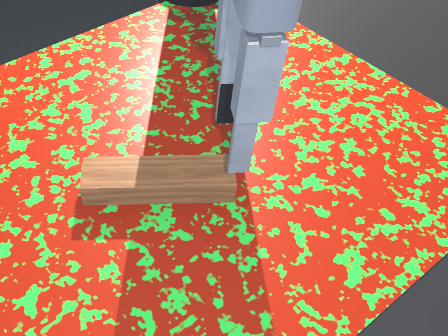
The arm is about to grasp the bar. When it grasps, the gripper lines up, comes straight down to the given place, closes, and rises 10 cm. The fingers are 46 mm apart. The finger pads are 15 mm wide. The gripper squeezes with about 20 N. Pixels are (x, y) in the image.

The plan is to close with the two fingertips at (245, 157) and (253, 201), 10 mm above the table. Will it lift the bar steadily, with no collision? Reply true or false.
false
